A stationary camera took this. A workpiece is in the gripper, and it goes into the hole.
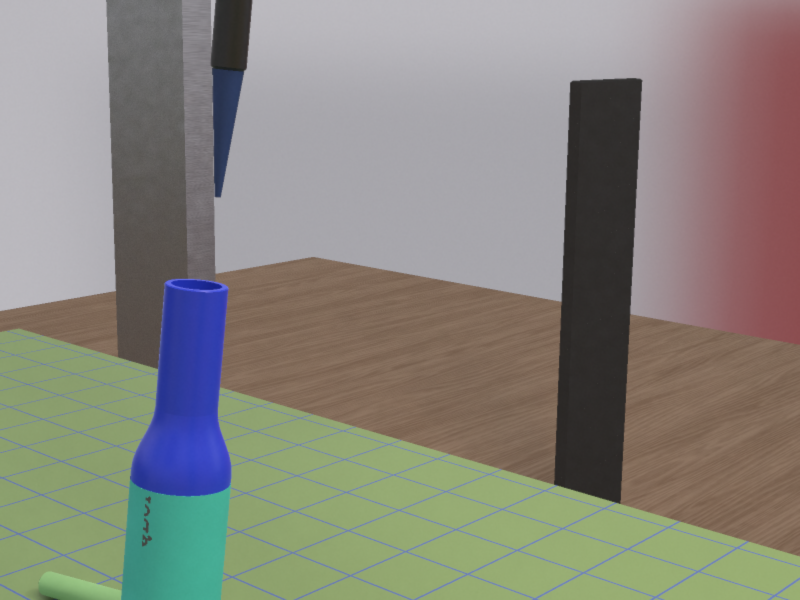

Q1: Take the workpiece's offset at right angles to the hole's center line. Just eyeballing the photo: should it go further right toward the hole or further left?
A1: It should go further left.
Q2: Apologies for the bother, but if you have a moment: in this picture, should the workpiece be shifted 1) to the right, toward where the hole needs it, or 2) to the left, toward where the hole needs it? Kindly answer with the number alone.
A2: 2
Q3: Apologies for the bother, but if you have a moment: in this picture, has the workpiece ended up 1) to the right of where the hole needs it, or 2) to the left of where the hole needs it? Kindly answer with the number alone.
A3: 1
